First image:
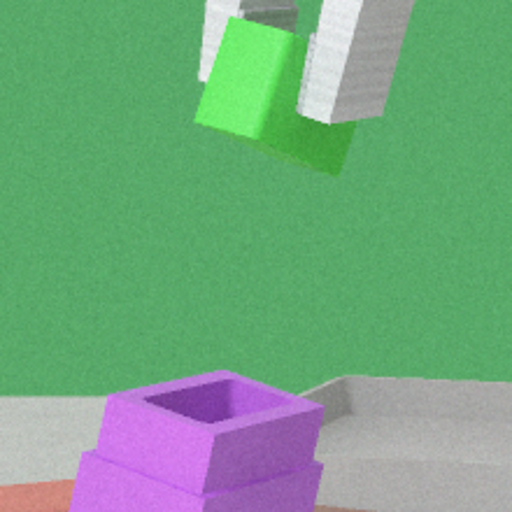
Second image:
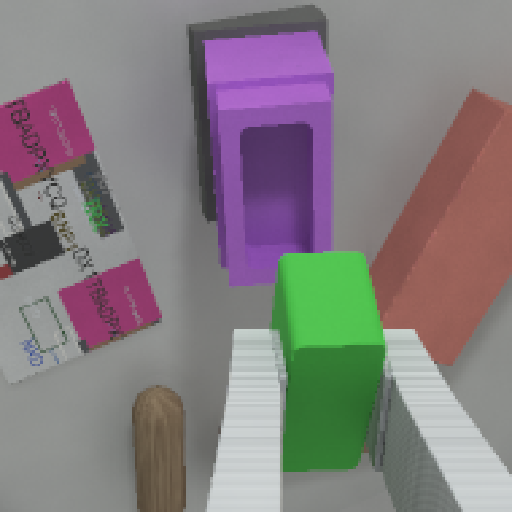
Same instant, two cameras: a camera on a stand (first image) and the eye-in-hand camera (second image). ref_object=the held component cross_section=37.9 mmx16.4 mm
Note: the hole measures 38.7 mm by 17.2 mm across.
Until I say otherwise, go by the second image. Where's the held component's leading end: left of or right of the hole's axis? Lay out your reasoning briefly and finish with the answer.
Leading end at (312, 321), hole at (278, 199)
Gap along the axis ≈ 54.9 mm
Pushed straight in, it lands at (286, 198)
Its miss has a component of 8.1 px right
Scale that way ≈ 4.1 px/mm
Offset = 8.1 / 4.1 = 2.0 mm
=> right

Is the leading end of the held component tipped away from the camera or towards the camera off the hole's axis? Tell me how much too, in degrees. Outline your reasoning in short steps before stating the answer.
Leading end at (312, 321)
20 mm back along its center line: (326, 400)
If it were straight, that would be at (325, 382)
The difference has a component of 20.6 px away from the camera
At about 4.26 px/mm, that's 20.6 / 4.26 = 4.8 mm
Its rear end leans asin(4.8 / 20) = 14° that way, so its leading end points towards the camera
=> towards, 14 degrees

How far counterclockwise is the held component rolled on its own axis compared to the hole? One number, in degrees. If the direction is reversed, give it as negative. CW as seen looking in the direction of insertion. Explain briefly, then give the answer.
Across its leading end, its midline runs from (271, 322) to (353, 320)
Matched to the hole, that would run from (271, 325) to (353, 318)
So it's rolled about 5° clockwise
=> -5
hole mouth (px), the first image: (219, 400)
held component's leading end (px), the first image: (267, 150)
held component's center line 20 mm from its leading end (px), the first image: (298, 60)
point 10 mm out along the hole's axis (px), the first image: (229, 356)
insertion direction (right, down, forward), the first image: [-0.23, 0.95, 0.20]
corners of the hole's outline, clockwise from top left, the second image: (239, 127), (312, 121), (313, 265), (246, 270)
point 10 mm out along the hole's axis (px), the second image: (281, 218)
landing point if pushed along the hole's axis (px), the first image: (212, 397)

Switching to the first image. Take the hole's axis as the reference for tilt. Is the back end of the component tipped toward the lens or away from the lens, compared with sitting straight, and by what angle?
Away from the lens, 13°

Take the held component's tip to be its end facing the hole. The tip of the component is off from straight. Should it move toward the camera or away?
away
